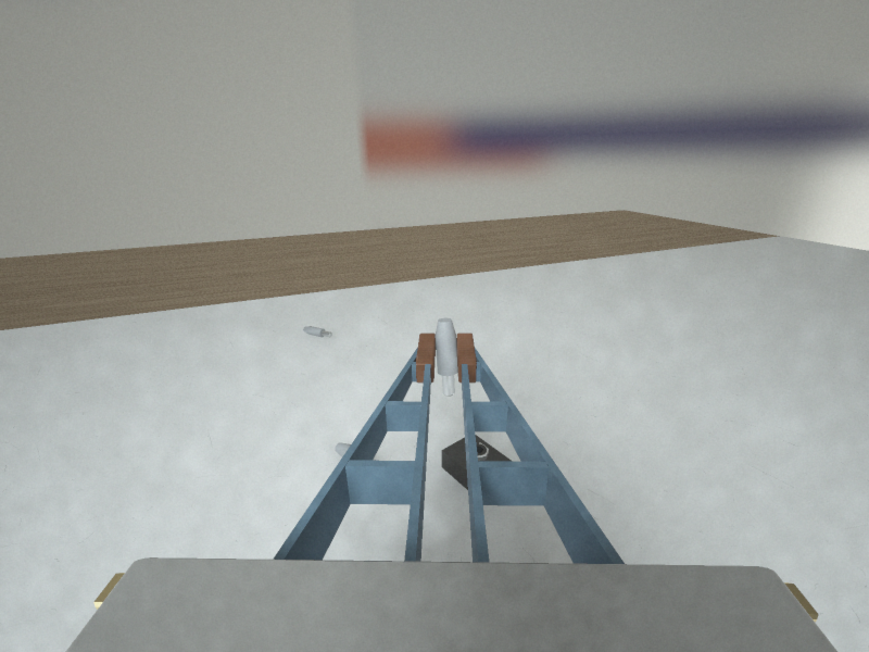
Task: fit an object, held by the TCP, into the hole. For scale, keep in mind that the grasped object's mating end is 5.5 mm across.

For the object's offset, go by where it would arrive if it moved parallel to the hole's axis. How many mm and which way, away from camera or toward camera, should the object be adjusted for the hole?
36.2 mm away from the camera.
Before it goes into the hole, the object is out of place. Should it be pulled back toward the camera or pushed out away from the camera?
Pushed out
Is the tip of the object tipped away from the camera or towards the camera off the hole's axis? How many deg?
Towards, 5.4°
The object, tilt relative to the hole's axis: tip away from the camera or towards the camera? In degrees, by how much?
Towards, 5.4°
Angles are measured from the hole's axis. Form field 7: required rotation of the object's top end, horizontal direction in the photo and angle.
Right, 3.2°
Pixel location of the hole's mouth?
[477, 449]
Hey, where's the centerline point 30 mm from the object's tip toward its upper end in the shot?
[445, 330]
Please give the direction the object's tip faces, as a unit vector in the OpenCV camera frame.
[0.06, 0.95, 0.31]
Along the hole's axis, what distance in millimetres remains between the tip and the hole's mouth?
61.3 mm
